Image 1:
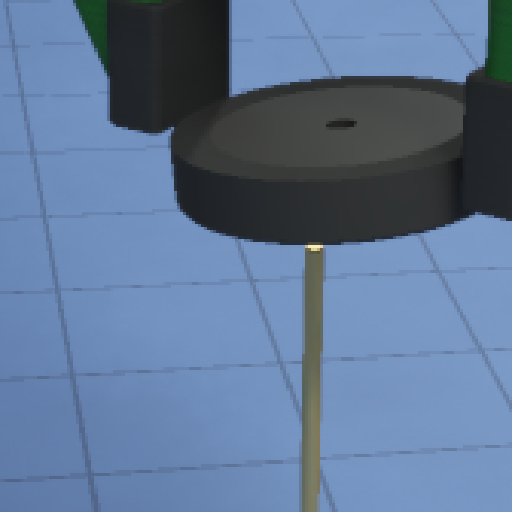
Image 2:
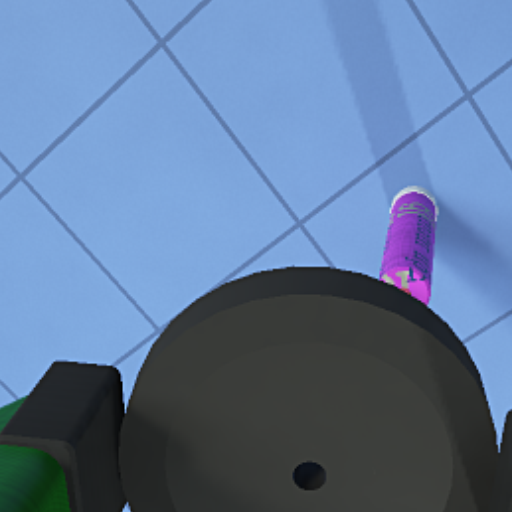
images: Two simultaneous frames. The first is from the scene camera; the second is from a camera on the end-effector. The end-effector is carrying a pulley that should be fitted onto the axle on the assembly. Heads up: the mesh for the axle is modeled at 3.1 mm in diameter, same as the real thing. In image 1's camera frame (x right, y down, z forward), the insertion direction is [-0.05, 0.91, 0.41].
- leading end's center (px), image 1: (346, 187)
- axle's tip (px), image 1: (314, 246)
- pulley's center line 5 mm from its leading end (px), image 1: (343, 155)
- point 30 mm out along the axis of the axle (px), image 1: (318, 60)
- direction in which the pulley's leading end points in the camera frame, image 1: [0.05, 0.93, 0.37]
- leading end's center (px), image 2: (310, 438)
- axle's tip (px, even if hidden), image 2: (384, 442)
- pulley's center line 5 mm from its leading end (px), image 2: (310, 457)
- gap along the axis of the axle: 14.6 mm
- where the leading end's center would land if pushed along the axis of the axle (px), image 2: (323, 388)
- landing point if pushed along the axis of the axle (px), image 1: (344, 279)

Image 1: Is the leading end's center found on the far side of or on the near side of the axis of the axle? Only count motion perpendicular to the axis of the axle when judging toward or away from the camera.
near side

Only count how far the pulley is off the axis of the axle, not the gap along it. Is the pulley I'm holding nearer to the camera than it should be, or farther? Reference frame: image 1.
It's nearer than it should be.

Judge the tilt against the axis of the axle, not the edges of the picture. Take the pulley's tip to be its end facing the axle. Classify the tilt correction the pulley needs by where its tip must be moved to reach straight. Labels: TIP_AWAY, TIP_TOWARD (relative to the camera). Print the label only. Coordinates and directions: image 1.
TIP_AWAY

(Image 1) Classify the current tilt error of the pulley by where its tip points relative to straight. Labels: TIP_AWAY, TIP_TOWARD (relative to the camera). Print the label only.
TIP_TOWARD

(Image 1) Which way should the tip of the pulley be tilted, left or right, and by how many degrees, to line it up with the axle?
Left, 6 degrees
